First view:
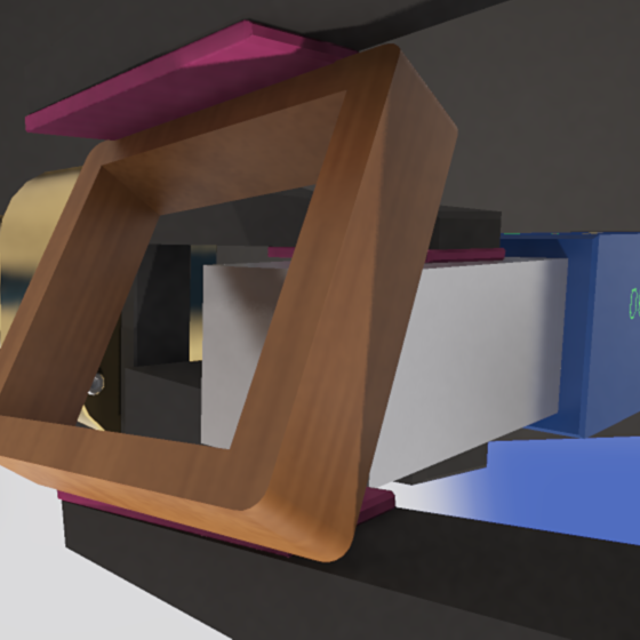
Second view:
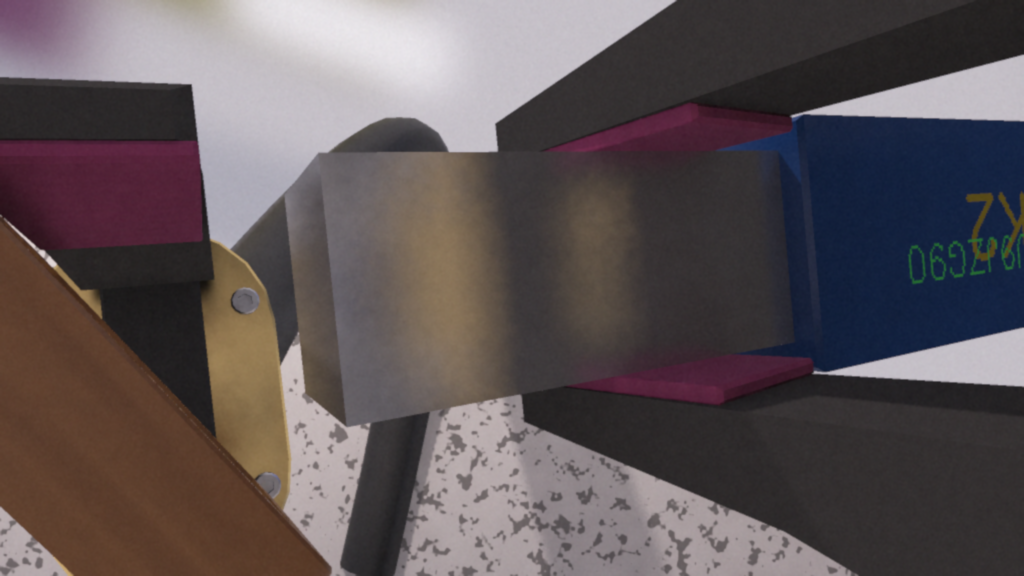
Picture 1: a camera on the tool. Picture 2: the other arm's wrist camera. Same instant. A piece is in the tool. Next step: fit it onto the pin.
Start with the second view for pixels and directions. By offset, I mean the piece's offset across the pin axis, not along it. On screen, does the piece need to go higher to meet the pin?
Yes
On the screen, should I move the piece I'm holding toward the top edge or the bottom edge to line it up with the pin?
top
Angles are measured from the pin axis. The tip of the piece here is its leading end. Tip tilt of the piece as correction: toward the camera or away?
As correction, the tip should be tilted 4.4° toward the camera.
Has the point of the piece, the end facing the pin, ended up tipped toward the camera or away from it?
Away from it
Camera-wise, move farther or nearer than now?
Nearer
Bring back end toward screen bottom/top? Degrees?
Toward screen top, 33.2°
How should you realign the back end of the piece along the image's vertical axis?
Tilt it up
